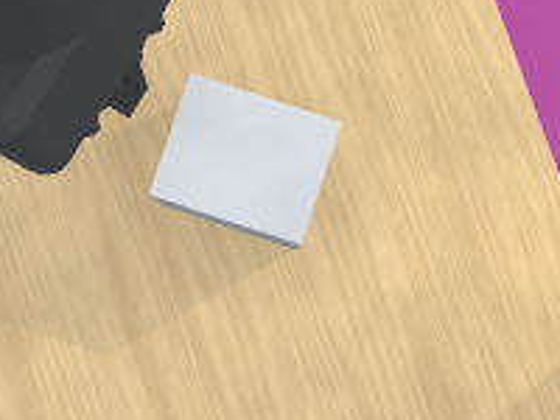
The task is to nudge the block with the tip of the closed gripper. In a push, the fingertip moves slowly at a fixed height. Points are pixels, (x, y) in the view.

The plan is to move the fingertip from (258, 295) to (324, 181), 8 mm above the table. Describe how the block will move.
It slides, and turns counterclockwise by about 50° (seen from above).
